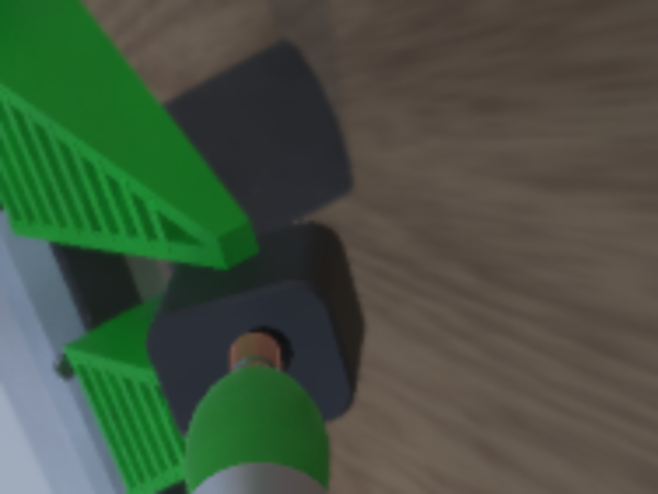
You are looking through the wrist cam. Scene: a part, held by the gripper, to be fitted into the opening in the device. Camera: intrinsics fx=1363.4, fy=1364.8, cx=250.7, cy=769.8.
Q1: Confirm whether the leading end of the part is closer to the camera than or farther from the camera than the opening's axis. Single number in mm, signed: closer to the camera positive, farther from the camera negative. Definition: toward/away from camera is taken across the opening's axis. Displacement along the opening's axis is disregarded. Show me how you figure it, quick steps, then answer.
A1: Tip at (254, 355), opening at (266, 352)
Gap along the axis ≈ 11.1 mm
Pushed straight in, it lands at (264, 320)
Its miss has a component of 30.6 px closer to the camera
Scale that way ≈ 6.64 px/mm
Offset = 30.6 / 6.64 = 4.6 mm
Answer: 4.6
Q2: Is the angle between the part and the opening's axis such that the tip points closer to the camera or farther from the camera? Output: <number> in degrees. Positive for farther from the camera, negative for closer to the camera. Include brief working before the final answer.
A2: Tip at (254, 355)
30 mm back along its center line: (257, 467)
If it were straight, that would be at (224, 468)
The difference has a component of 9.1 px closer to the camera
At about 7.39 px/mm, that's 9.1 / 7.39 = 1.2 mm
Its rear end leans asin(1.2 / 30) = 2° that way, so its tip points farther from the camera
Answer: 2
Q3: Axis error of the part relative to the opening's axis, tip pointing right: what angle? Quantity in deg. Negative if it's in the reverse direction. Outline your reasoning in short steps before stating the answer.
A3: Tip at (254, 355)
30 mm back along its center line: (257, 467)
If it were straight, that would be at (224, 468)
The difference has a component of 32.3 px right
At about 8.43 px/mm, that's 32.3 / 8.43 = 3.8 mm
Its rear end leans asin(3.8 / 30) = 7° that way, so its tip points left
Answer: -7
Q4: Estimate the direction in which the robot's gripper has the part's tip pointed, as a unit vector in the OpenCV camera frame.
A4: [-0.01, -0.67, 0.74]
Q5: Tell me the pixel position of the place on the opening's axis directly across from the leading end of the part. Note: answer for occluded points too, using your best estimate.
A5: (256, 389)
